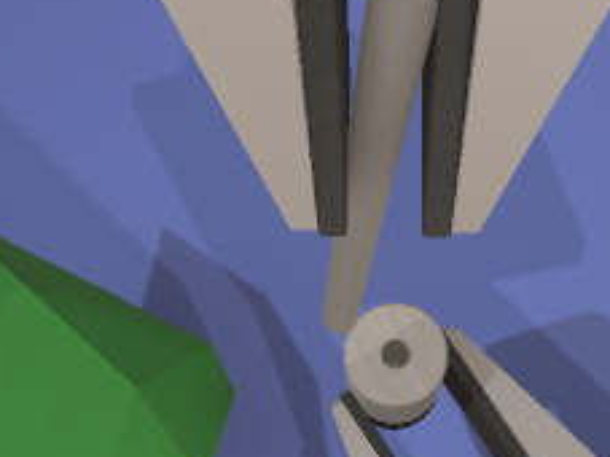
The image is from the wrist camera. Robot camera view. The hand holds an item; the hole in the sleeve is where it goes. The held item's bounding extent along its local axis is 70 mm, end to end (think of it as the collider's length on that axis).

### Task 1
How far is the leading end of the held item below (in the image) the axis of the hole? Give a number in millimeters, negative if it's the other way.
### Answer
1.4
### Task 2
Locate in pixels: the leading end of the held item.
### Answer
(339, 316)
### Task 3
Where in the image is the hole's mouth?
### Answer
(395, 354)
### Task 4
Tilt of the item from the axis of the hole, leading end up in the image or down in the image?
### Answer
Down
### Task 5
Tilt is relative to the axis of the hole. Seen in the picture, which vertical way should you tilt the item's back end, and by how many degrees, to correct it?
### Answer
Down, 2°
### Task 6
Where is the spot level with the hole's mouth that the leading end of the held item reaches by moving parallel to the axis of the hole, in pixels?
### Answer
(346, 362)
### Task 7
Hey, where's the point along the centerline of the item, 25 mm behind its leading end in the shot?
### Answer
(353, 247)
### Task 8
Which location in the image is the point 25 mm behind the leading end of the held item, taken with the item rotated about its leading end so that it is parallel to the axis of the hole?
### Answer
(330, 253)
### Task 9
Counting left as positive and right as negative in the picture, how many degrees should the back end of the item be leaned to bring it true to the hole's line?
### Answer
6°
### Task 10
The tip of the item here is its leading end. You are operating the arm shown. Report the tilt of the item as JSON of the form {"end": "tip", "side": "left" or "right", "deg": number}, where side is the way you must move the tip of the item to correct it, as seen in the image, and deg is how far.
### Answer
{"end": "tip", "side": "right", "deg": 6}
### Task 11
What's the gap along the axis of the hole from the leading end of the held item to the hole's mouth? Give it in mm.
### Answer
Can't tell exactly from nearly end-on: about 15 to 32 mm. A side view would settle it.
